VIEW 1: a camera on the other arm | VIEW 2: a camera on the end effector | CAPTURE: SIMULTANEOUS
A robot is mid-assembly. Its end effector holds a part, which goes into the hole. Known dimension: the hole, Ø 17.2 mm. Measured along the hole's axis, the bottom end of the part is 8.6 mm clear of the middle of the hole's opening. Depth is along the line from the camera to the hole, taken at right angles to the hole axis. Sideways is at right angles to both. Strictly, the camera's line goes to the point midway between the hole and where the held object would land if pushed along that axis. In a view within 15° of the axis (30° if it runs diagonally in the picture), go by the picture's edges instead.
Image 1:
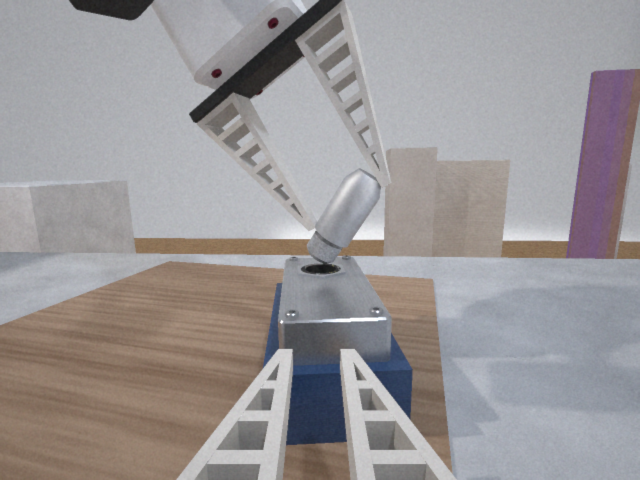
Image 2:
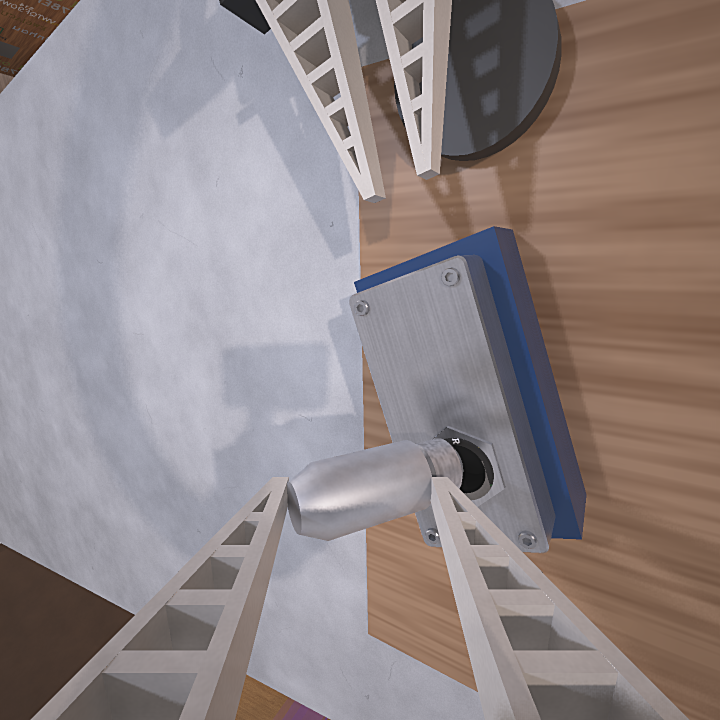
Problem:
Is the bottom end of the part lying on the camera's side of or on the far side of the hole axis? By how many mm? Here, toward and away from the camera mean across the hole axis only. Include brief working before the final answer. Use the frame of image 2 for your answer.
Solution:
Image 2: leading end at x=450, y=463, hole at x=459, y=469
Image 1: leading end at x=318, y=256, hole at x=320, y=268
Let g be the gap along the axis, d the offset away from image 2's camera, and s the offset to the right in image 2
s ≈ -3.2 mm
In image 2 it looks 0.2 mm out along the axis: 0.55 g + 0.83 d + 0.02 s = 0.2
In image 1 it looks 6.6 mm out along the axis: 0.96 g + 0.2 d + 0.19 s = 6.6
Solving: g = 8.6 mm, d = -5.4 mm
Answer: 5.4 mm to the camera's side

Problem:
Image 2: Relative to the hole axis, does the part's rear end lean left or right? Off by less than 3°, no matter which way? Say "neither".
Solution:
Left

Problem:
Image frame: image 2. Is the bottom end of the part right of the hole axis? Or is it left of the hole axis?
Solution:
Left
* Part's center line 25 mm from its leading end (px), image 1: x=342, y=218
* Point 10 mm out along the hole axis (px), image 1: x=320, y=251
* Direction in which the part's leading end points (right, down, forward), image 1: [-0.50, 0.79, 0.34]
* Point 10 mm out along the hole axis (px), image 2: x=449, y=483
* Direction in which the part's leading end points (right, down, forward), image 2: [0.90, -0.11, 0.43]
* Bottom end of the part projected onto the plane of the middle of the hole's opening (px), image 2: x=459, y=452
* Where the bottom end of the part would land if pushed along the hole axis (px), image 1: x=318, y=271
